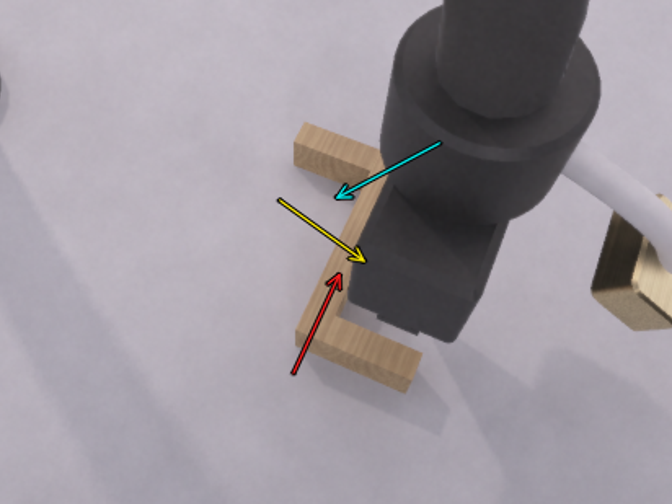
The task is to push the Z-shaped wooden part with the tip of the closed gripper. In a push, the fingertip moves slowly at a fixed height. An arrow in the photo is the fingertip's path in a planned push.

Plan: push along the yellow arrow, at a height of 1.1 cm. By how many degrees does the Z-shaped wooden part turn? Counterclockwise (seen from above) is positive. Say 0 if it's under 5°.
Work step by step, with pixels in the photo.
The push goes from (279, 200) to (363, 260).
In the photo, it goes mostly right.
The center of mass is at (352, 250).
The push's line passes through the center of mass.
Pushing right, through the center of mass, slides it with almost no turn.
Answer: 0
